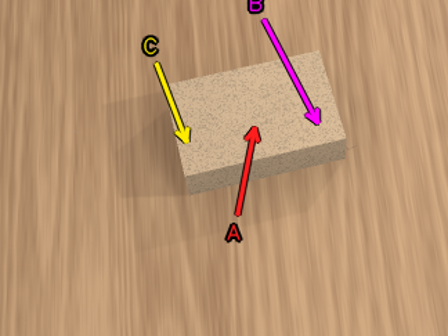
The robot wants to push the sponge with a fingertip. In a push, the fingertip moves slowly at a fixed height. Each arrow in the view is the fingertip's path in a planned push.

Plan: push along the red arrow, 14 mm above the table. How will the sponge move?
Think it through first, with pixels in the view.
The push goes from [237, 214] to [254, 128].
In the view, it goes mostly up.
The center of mass is at [255, 122].
The push's line passes through the center of mass.
Pushing up, through the center of mass, slides it with almost no turn.
Answer: It slides along with almost no turn.
